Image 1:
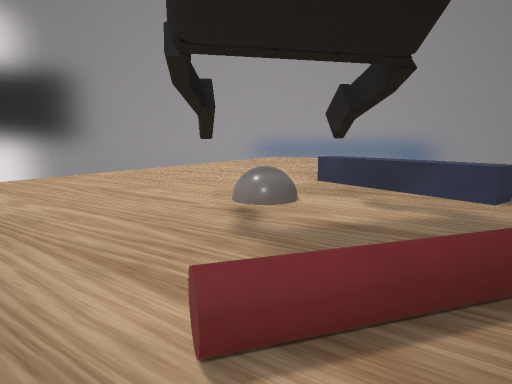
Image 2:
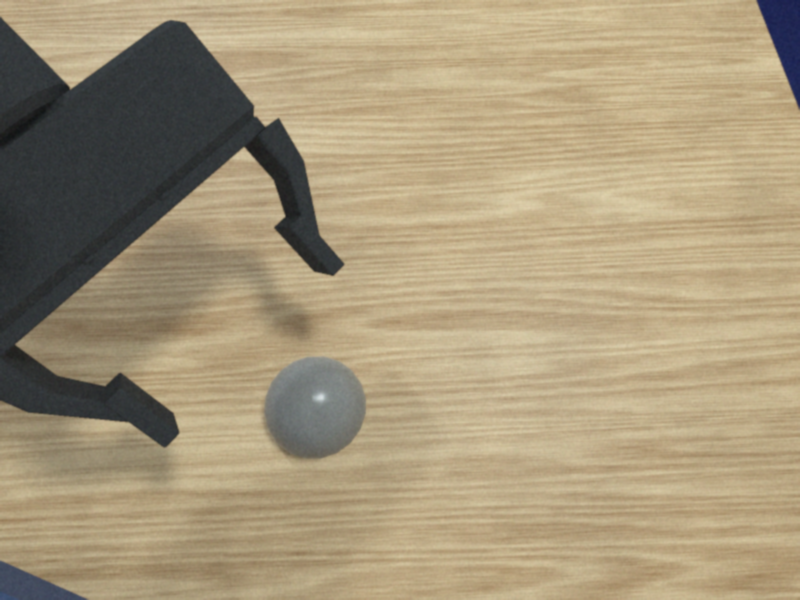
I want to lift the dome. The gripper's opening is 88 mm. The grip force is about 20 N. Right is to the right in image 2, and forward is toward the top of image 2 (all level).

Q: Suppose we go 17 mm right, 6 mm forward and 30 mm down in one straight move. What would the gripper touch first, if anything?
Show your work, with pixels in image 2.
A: Path of the gripper's tip: [254, 344] to [305, 348]
Height above the table: 58 mm to 28 mm
Nothing is in the way.
Answer: Nothing
